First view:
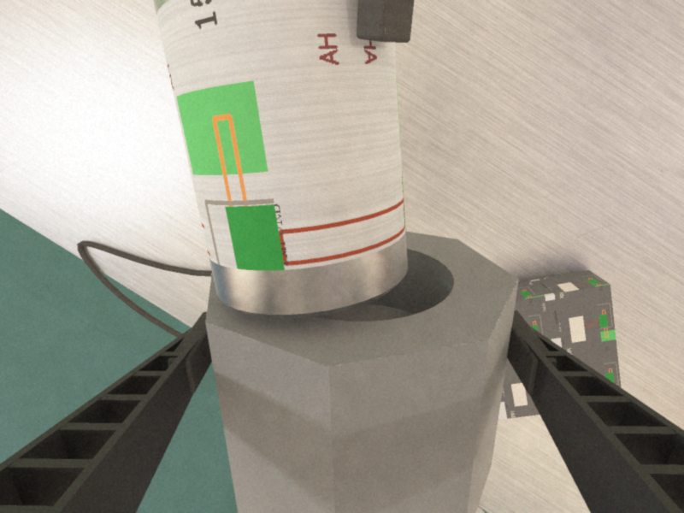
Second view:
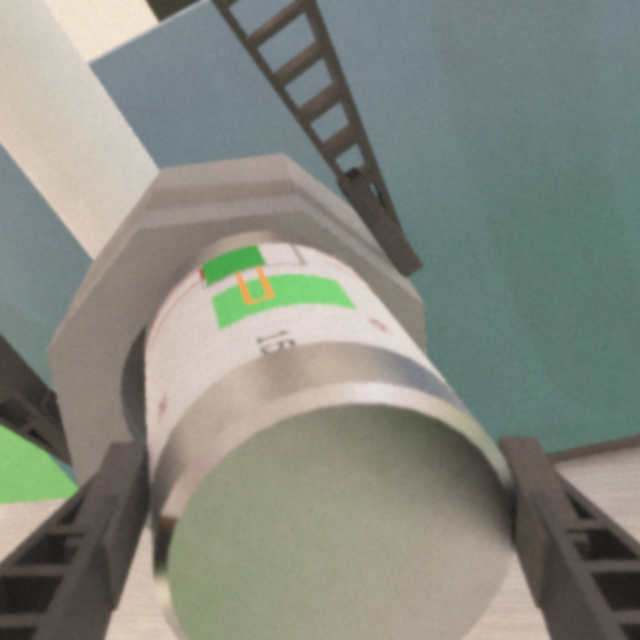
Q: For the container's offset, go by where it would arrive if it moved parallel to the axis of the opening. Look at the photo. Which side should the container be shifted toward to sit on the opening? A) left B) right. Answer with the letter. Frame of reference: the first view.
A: B
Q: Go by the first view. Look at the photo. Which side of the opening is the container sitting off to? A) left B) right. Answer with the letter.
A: A
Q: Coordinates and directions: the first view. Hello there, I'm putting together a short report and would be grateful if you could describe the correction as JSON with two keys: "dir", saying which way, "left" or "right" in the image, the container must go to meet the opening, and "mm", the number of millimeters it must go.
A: {"dir": "right", "mm": 14}
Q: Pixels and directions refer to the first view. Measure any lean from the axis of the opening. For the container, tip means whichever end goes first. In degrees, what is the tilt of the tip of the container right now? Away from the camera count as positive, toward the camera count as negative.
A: -4°
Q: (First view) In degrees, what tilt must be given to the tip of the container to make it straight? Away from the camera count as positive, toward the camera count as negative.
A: +4°
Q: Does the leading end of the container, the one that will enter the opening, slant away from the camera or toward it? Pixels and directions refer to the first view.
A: toward
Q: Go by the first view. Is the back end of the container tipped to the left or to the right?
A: left
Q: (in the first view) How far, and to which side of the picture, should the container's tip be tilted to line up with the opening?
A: 5° to the left
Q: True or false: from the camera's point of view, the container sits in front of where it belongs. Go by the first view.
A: True
